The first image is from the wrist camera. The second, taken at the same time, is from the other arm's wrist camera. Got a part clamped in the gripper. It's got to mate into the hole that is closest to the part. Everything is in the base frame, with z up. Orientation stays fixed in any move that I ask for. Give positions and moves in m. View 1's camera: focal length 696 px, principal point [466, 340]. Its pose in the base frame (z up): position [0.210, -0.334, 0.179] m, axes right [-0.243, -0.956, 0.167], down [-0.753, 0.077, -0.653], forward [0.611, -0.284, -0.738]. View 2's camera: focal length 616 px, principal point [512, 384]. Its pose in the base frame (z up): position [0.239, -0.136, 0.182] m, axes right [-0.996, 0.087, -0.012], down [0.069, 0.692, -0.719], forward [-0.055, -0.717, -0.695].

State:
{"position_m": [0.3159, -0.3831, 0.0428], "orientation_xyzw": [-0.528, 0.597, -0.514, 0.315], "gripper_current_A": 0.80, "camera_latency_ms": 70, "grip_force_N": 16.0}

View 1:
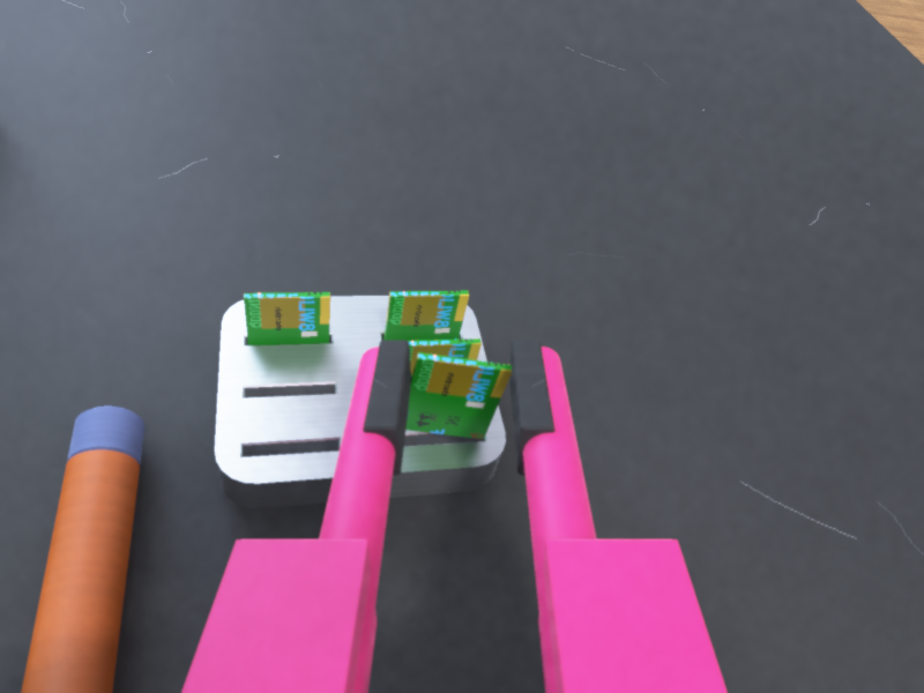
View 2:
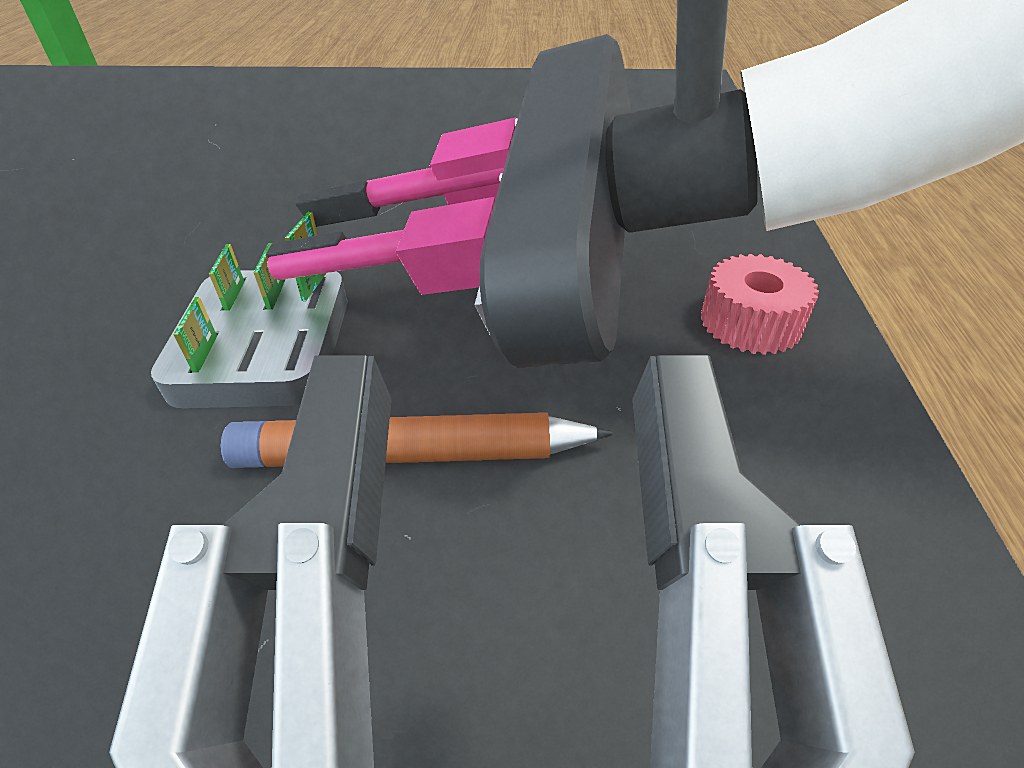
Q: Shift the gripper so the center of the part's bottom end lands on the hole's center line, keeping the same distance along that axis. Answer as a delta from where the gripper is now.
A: [-0.0004, 0.0001, 0.0000]
